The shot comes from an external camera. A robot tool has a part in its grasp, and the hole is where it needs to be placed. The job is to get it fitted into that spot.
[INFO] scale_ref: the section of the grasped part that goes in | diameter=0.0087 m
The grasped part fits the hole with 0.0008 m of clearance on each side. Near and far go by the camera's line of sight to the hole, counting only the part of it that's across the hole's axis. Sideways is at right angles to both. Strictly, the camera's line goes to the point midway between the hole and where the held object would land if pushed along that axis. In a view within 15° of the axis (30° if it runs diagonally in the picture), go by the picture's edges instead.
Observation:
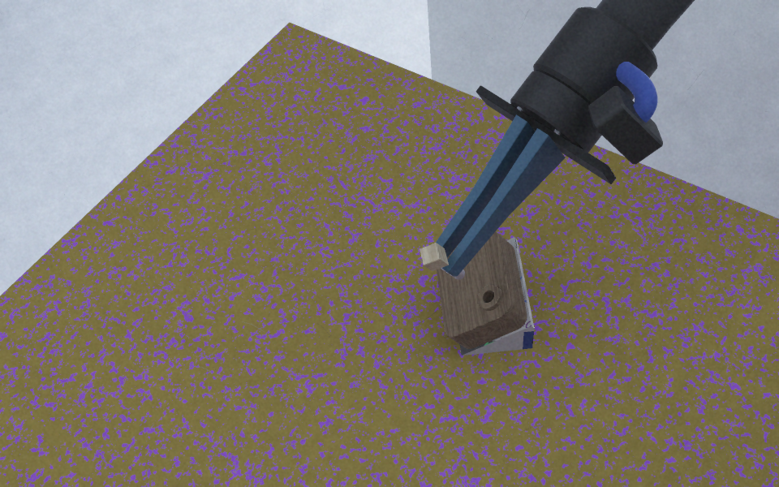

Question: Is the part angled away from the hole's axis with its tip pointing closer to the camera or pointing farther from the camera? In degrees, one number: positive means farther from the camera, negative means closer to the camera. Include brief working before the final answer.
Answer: Tip at (459, 274)
50 mm back along its center line: (433, 256)
If it were straight, that would be at (421, 244)
The difference has a component of 15.1 px closer to the camera
At about 0.99 px/mm, that's 15.1 / 0.99 = 15.3 mm
Its back end leans asin(15.3 / 50) = 18° that way, so its tip points farther from the camera
=> +18
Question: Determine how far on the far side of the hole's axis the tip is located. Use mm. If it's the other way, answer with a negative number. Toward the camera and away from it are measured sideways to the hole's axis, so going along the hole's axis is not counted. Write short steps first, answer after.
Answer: Tip at (459, 274), hole at (488, 296)
Gap along the axis ≈ 37.6 mm
Pushed straight in, it lands at (486, 294)
Its miss has a component of 2.1 px farther from the camera
Scale that way ≈ 0.98 px/mm
Offset = 2.1 / 0.98 = 2.1 mm
=> +2.1
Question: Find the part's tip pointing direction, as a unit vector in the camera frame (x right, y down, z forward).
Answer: [0.43, 0.27, 0.86]
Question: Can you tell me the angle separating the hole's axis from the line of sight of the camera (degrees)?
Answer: 41°
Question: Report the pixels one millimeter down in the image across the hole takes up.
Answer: 1.3
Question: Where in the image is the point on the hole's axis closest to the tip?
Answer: (461, 275)
